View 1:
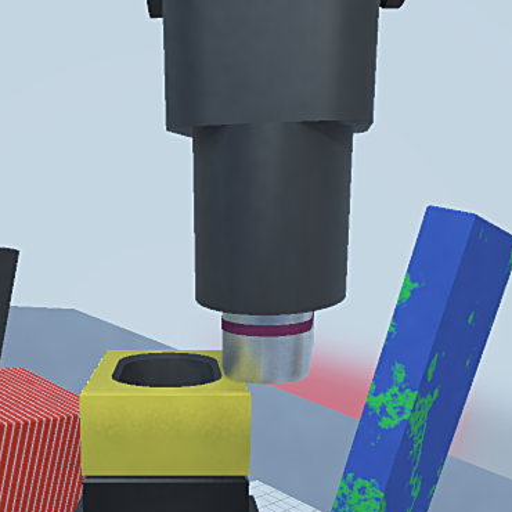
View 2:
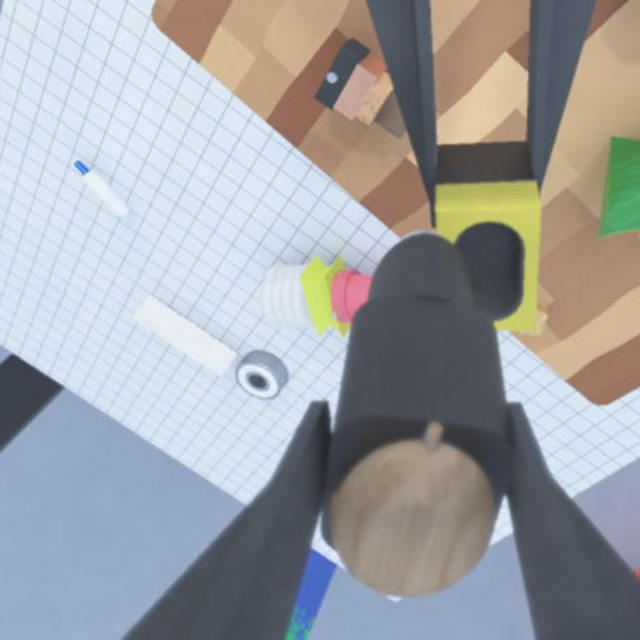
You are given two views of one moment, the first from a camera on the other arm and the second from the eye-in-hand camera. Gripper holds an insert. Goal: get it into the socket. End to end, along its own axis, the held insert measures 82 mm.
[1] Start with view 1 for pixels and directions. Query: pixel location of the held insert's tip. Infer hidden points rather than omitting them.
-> [269, 362]
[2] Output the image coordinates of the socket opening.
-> [167, 367]
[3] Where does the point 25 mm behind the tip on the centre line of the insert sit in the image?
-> [271, 215]
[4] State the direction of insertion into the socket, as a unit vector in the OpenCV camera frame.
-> [0.00, 0.98, 0.21]
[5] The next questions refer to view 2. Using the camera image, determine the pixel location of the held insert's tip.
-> [419, 275]
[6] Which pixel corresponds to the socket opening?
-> [488, 274]
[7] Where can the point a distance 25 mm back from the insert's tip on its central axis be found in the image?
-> [417, 333]
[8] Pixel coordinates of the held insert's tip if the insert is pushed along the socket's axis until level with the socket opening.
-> [419, 273]
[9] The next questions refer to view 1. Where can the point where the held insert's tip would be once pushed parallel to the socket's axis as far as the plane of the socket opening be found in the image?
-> [269, 368]
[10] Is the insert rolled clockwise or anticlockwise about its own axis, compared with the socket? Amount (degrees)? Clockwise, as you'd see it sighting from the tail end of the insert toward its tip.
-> 12° clockwise
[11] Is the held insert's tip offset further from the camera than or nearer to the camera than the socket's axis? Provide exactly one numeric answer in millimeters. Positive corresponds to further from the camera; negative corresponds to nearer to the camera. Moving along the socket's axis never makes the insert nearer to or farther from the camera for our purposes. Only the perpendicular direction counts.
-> 0.0
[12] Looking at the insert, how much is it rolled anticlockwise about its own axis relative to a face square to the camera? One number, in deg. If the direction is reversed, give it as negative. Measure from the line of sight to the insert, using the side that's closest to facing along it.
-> -5
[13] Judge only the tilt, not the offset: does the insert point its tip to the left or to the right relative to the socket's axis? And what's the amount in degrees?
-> 1° right
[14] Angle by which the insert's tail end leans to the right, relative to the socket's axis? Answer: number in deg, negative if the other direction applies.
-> -1
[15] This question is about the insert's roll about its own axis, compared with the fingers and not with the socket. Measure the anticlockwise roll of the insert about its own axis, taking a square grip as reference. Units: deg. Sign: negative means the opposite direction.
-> -9
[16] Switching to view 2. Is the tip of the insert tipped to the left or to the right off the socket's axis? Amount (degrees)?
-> 1° left
